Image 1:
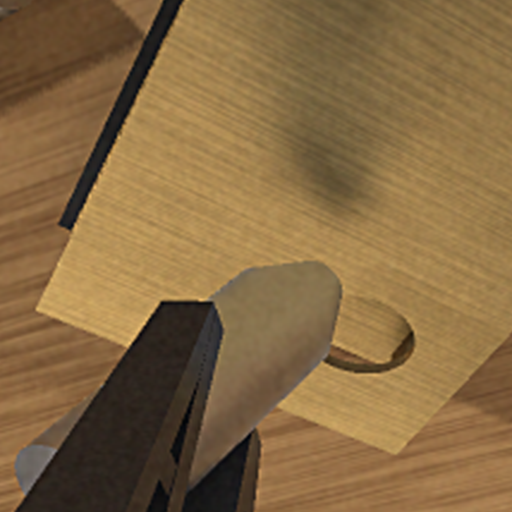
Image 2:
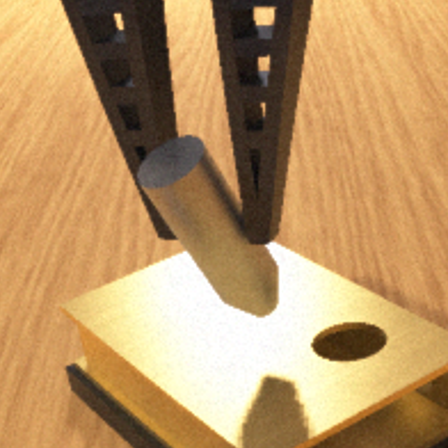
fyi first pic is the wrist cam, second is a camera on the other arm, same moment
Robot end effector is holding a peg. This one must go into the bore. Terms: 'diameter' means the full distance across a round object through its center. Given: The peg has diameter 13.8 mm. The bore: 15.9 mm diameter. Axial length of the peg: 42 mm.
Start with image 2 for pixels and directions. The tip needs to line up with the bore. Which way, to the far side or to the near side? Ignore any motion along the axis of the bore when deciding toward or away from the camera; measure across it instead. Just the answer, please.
Near side
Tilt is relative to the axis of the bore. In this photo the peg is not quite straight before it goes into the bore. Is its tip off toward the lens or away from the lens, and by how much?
Away from the lens, 16°
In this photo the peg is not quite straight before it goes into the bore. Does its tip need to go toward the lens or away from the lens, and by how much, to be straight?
Toward the lens, 16°
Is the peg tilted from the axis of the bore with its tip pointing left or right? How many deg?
18° right
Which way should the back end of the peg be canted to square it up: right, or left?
It should be canted right.
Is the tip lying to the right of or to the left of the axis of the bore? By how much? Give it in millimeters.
16.3 mm left
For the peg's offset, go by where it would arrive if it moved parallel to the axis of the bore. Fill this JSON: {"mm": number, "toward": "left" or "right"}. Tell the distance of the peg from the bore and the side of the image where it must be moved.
{"mm": 16.3, "toward": "right"}
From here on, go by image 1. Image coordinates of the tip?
(320, 282)
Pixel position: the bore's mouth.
(356, 335)
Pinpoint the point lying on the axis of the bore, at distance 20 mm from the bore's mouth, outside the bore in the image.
(331, 452)
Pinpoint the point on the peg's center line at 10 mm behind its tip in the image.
(271, 326)
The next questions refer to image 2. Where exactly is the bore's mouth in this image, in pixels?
(349, 341)
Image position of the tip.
(265, 306)
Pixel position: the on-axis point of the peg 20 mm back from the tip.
(222, 242)
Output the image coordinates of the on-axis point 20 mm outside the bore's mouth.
(340, 254)
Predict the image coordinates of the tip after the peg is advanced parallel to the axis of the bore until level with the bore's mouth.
(269, 336)
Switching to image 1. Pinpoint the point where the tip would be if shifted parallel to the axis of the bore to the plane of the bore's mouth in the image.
(331, 241)
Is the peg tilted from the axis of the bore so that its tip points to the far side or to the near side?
Far side
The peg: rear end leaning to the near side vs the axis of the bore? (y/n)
Yes
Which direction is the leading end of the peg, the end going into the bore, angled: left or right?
right
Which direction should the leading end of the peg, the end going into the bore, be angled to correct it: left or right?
left
